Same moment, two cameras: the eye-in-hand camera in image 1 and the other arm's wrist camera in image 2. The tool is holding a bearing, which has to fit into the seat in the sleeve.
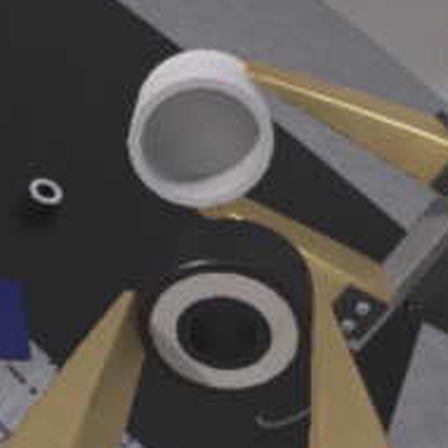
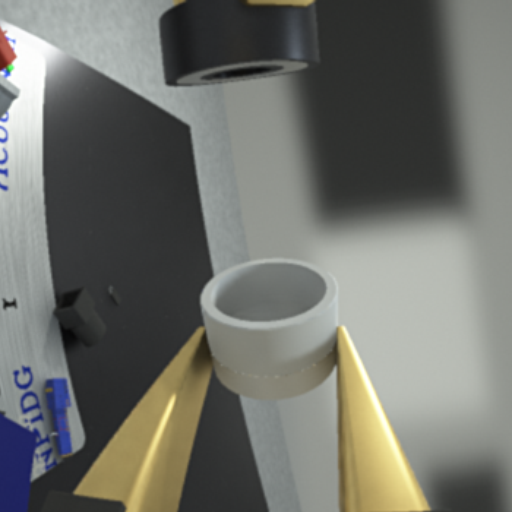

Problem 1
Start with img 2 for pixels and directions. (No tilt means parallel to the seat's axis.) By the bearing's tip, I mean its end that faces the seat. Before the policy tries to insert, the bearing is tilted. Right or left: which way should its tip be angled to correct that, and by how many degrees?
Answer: Left, 3 degrees

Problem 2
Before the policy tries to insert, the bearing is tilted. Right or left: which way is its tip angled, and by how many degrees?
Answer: Right, 3 degrees

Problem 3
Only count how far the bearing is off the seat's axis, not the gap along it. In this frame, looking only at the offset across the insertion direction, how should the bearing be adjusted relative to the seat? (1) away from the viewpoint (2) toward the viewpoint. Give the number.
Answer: 1

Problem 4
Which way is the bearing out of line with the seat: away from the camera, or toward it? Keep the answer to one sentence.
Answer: It is out of line toward the camera.

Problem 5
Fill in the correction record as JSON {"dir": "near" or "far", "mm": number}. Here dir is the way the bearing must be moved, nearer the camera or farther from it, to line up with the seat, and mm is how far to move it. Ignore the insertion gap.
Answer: {"dir": "far", "mm": 7.6}

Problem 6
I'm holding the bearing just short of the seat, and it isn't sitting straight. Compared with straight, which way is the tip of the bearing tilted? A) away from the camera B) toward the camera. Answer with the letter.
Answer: B

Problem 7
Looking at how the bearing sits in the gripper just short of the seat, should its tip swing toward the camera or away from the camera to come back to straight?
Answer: Its tip should swing 8° away from the camera.

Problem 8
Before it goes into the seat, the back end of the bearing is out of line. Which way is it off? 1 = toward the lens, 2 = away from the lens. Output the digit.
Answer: 2

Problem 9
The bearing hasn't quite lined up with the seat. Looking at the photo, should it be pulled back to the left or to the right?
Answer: It should be pulled back to the right.

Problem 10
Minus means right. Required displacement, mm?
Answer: -2.6 mm

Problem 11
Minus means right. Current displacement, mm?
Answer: 2.6 mm
